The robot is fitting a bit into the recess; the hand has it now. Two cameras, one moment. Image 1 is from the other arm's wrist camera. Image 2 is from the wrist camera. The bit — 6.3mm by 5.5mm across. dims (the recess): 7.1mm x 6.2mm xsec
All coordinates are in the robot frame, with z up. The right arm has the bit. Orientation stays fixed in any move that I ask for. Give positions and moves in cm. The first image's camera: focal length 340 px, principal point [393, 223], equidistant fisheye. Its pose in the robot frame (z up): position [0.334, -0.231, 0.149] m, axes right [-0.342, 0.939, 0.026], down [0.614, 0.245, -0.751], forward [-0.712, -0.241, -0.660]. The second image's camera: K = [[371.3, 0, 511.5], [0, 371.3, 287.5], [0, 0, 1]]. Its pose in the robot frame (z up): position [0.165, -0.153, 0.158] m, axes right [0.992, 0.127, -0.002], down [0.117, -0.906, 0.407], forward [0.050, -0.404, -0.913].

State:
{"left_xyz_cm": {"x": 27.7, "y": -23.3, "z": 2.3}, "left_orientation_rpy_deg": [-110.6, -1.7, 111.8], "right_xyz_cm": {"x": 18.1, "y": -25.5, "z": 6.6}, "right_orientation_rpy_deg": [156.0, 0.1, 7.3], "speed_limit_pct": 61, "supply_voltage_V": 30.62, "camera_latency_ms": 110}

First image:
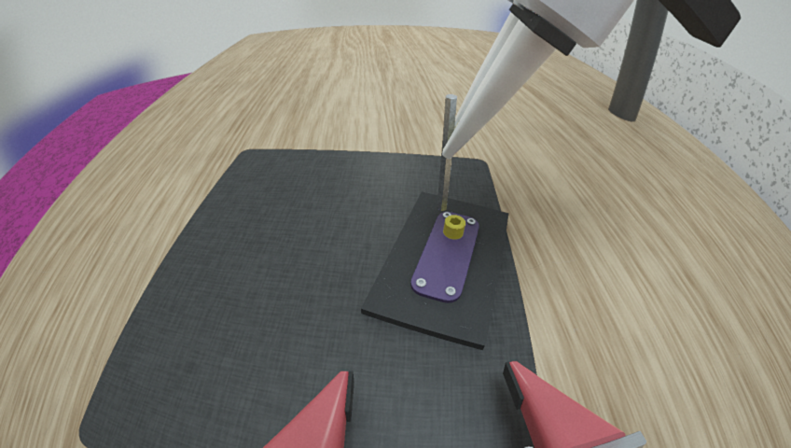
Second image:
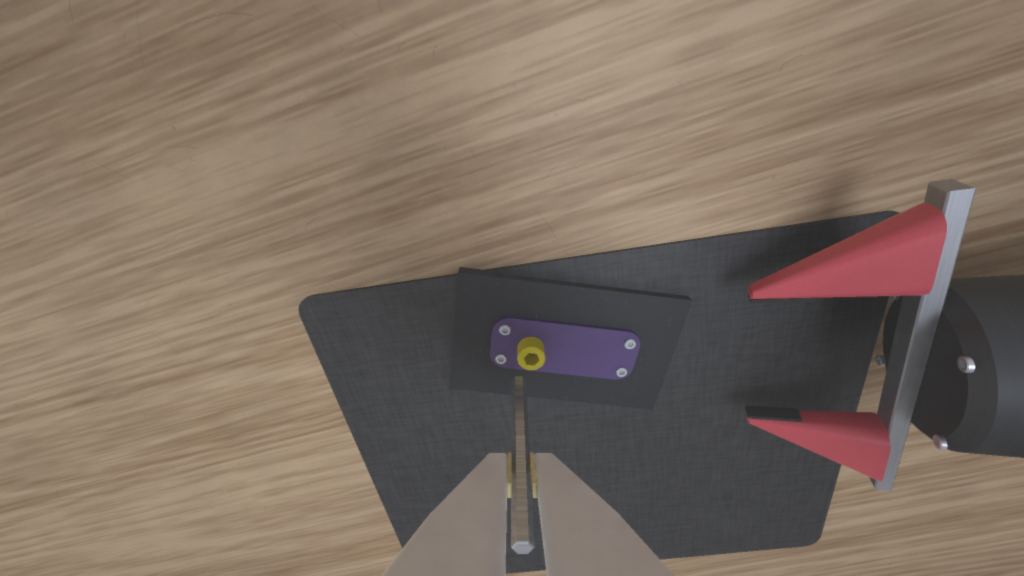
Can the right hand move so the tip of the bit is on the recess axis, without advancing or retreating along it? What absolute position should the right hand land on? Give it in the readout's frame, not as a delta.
{"x": 18.5, "y": -24.5, "z": 6.6}
